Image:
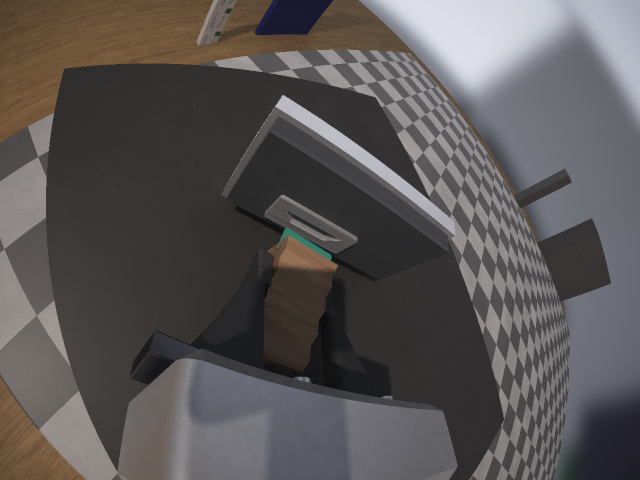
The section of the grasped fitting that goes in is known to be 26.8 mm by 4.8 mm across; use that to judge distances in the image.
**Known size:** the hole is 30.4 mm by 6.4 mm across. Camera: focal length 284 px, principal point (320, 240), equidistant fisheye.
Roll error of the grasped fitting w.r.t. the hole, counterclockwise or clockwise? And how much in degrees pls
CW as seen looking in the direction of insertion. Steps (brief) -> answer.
Across its tip, its midline runs from (285, 229) to (327, 255)
Matched to the hole, that would run from (285, 230) to (327, 255)
So it's rolled about 1° clockwise
=> 1 deg clockwise
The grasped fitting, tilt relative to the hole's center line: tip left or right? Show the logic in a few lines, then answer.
Tip at (307, 243)
50 mm back along its center line: (270, 344)
If it were straight, that would be at (280, 347)
The difference has a component of 10.4 px left
At about 2.51 px/mm, that's 10.4 / 2.51 = 4.1 mm
Its rear end leans asin(4.1 / 50) = 5° that way, so its tip points right
=> right
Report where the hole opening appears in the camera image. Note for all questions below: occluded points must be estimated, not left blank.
(310, 229)
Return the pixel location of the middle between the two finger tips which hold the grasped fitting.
(293, 273)
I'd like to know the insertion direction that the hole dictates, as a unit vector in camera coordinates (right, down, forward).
[0.20, -0.83, 0.53]
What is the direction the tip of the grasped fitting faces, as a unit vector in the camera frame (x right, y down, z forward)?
[0.28, -0.81, 0.52]
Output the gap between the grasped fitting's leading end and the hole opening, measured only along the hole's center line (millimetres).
8.1
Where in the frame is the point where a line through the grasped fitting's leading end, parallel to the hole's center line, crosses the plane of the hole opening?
(310, 229)
